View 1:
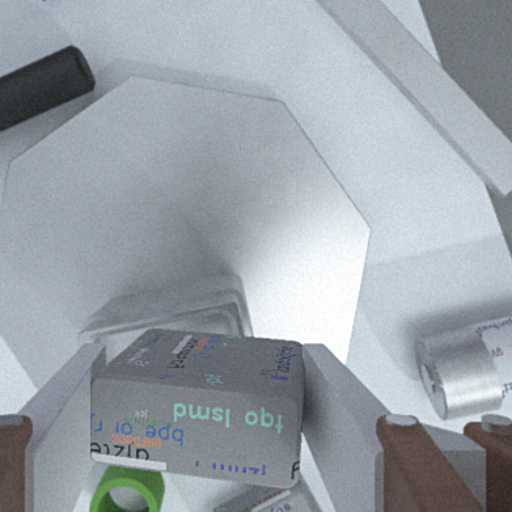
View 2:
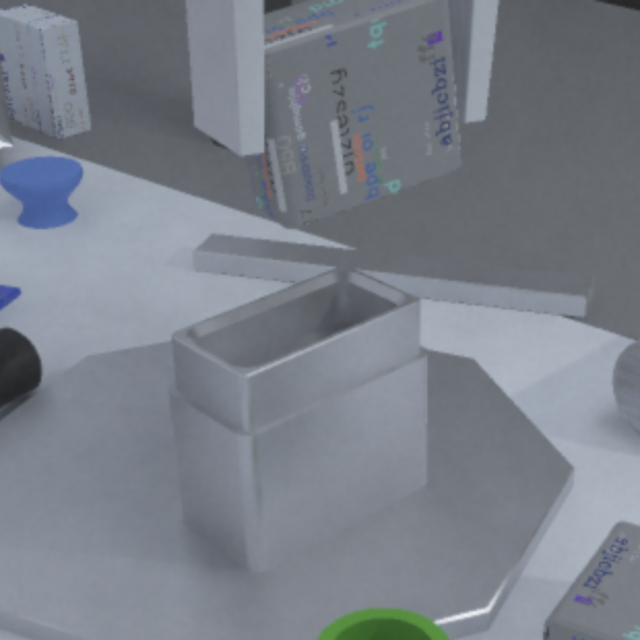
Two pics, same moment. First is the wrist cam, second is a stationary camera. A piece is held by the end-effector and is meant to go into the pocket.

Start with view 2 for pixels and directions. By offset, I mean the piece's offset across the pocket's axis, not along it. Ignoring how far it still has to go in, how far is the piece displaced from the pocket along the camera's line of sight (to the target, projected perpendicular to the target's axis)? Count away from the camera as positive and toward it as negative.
+14 mm
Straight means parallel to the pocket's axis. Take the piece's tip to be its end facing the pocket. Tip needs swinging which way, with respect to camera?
Toward the camera.
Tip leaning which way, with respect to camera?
Away from the camera.
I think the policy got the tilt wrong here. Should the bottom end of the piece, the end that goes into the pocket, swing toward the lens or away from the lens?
toward
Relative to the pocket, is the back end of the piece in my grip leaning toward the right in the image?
No
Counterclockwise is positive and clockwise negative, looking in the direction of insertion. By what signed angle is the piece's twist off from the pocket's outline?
-14°
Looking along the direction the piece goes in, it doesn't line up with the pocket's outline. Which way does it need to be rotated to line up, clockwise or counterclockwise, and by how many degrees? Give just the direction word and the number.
counterclockwise 14
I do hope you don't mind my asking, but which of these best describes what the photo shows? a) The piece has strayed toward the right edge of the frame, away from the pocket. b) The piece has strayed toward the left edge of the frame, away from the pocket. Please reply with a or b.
a
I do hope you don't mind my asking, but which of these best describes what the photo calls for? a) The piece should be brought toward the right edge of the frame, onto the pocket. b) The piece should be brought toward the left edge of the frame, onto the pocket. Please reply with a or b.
b
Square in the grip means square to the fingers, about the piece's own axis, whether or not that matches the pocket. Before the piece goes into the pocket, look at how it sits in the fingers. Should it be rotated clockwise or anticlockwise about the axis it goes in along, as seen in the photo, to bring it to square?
It should be rotated anticlockwise.
